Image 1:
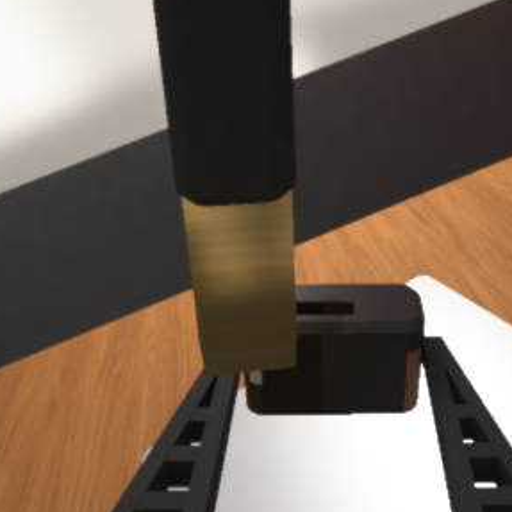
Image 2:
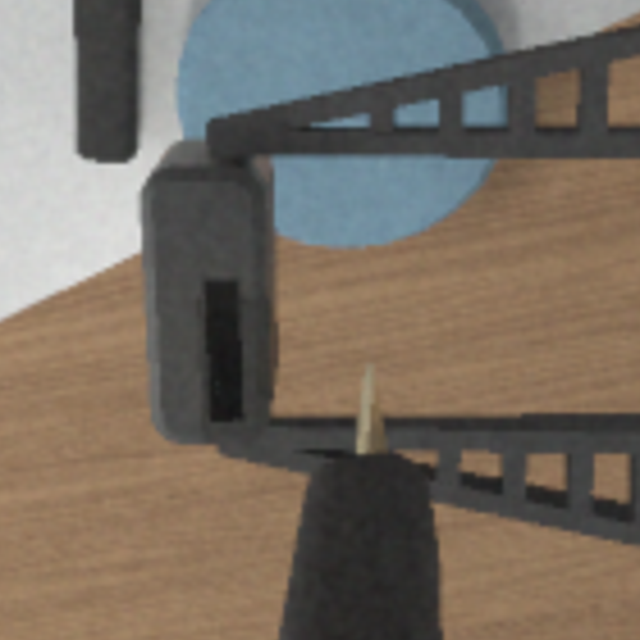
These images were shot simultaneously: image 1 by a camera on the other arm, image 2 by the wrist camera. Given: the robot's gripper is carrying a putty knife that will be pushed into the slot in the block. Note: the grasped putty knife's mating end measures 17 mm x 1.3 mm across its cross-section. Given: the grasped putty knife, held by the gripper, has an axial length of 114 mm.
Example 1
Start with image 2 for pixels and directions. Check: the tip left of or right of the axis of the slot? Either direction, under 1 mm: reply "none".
Right
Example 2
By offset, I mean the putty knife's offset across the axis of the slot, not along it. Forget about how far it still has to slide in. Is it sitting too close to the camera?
No
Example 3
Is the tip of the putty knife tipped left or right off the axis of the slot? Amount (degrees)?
Right, 2°
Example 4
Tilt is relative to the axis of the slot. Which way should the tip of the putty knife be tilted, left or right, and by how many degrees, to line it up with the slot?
Left, 2 degrees
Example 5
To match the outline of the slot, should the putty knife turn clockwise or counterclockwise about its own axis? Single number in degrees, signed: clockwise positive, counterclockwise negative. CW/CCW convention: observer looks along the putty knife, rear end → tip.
9
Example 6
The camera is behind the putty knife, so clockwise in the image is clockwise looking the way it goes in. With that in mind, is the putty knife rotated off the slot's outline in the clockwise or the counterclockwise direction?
It's rotated off in the counterclockwise direction.
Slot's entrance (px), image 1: (306, 308)
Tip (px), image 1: (251, 370)
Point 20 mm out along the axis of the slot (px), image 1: (304, 227)
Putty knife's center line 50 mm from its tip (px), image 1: (230, 100)
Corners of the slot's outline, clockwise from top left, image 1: (260, 302), (353, 301), (354, 315), (257, 315)
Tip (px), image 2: (379, 418)
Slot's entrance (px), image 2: (224, 351)
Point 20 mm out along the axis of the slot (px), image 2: (211, 397)
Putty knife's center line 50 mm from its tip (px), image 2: (369, 573)
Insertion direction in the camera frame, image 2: [-0.02, -0.29, 0.96]
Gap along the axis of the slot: 2.2 mm
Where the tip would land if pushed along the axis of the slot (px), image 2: (379, 413)
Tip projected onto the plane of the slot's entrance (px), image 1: (251, 379)
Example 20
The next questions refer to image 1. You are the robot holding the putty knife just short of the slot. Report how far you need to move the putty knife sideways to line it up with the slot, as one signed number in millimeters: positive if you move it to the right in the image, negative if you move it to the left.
+11.4 mm
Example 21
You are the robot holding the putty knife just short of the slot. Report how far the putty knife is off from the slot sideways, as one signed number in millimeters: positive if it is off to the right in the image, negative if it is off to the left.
-11.4 mm
